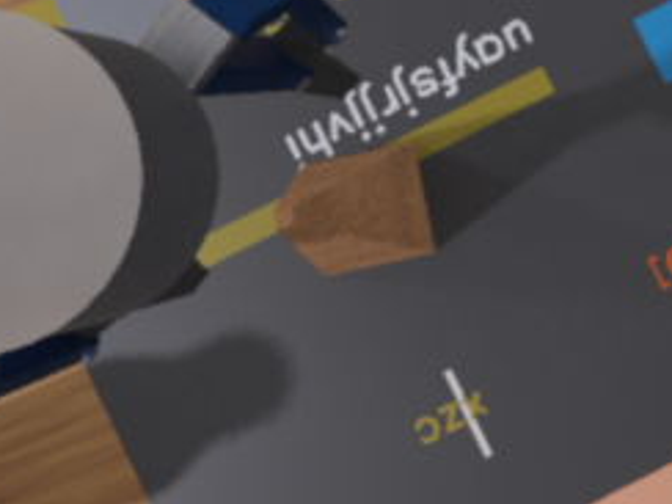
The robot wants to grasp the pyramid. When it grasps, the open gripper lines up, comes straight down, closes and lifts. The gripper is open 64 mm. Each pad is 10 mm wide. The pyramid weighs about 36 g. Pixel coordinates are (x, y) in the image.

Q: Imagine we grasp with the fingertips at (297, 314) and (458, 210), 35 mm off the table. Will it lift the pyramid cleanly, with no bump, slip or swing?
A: No
